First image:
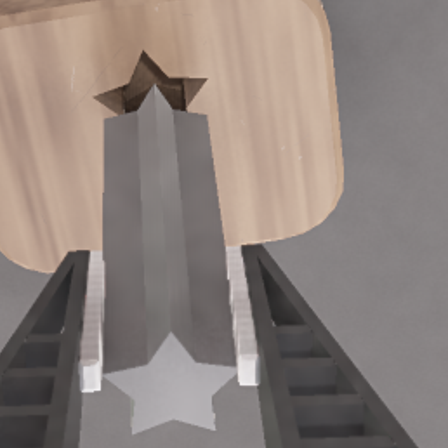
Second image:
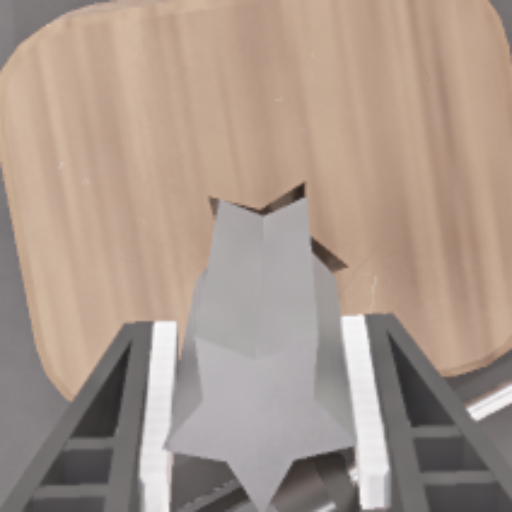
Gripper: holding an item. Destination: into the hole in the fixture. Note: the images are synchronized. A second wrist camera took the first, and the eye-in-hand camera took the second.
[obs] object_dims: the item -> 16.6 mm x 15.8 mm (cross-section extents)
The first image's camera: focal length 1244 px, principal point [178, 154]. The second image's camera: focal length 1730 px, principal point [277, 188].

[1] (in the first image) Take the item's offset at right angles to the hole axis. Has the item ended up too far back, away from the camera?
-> Yes

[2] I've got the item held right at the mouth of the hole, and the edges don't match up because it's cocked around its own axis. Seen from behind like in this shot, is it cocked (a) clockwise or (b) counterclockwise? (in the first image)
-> a

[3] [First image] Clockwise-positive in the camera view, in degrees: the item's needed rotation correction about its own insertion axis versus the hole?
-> -8°

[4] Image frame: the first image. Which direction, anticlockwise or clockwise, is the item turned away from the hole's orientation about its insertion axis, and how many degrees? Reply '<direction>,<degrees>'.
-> clockwise,8
